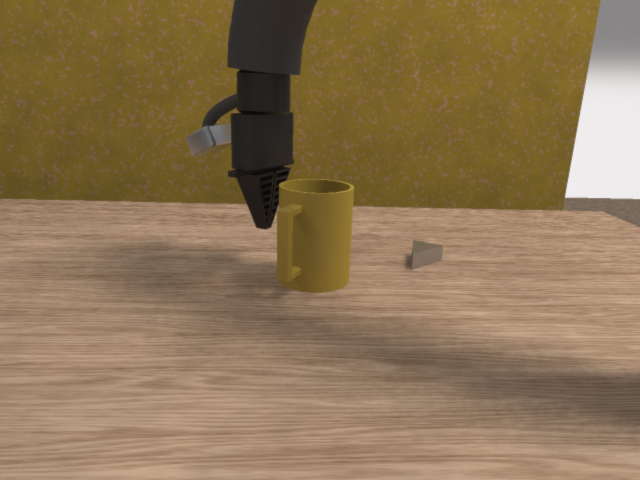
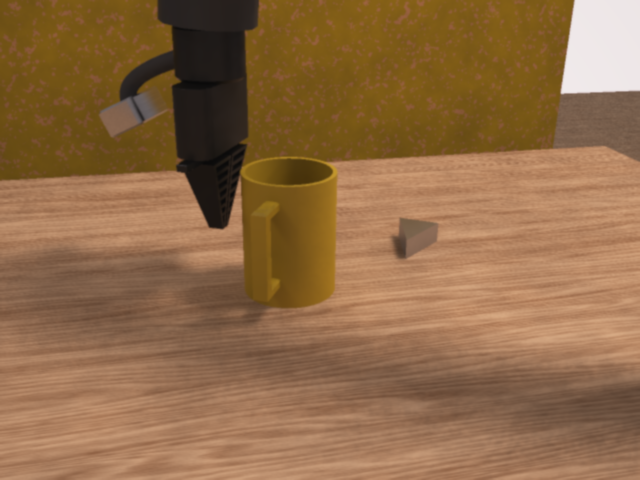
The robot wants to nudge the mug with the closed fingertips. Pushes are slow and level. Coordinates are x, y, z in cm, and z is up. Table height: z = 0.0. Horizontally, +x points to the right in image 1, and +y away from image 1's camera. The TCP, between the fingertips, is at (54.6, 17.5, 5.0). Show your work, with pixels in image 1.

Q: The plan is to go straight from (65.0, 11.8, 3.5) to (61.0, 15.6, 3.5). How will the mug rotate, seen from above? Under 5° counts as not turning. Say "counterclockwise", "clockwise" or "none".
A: Center of mass: (312, 241)
Path: (361, 260) to (321, 247)
Looking along the push, its line passes 1.4 cm right of the center of mass.
Pushing on the right turns it counterclockwise.
Answer: counterclockwise
